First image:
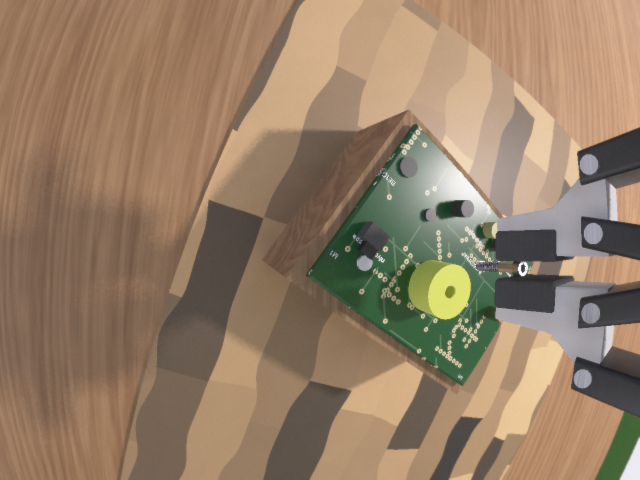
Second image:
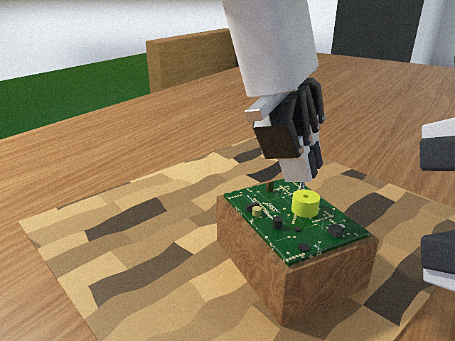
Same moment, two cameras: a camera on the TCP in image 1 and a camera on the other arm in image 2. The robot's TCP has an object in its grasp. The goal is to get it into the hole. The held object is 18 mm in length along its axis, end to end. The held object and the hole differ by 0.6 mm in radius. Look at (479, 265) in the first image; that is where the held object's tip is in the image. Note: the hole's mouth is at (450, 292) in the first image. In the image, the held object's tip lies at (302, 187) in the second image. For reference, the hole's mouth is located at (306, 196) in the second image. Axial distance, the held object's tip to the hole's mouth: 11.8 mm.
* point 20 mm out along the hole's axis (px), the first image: (492, 305)
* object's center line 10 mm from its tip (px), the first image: (503, 267)
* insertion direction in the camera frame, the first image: [-0.33, -0.08, 0.94]
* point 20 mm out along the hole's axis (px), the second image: (309, 170)
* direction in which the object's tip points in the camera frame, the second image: [0.05, 0.85, 0.53]
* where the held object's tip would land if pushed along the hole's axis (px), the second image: (300, 203)
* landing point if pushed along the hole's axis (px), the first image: (454, 260)
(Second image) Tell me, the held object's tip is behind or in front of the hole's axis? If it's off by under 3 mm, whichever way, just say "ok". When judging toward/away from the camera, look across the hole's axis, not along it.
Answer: in front
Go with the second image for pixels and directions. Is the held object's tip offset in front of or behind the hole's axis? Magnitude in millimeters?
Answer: 10 mm in front
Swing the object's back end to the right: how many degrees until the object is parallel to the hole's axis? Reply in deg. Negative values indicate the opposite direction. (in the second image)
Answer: 2
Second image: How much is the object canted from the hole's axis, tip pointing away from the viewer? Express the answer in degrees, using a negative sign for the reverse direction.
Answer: 5
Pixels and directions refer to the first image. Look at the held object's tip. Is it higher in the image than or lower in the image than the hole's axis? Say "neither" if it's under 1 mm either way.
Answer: higher
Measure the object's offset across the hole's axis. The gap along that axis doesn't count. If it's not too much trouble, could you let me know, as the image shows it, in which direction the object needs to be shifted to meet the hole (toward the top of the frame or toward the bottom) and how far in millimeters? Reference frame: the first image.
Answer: Toward the bottom of the frame, 10 mm
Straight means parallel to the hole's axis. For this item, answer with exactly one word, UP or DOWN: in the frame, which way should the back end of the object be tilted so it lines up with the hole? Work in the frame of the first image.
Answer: DOWN
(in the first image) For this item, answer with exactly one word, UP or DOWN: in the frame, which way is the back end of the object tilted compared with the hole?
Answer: UP
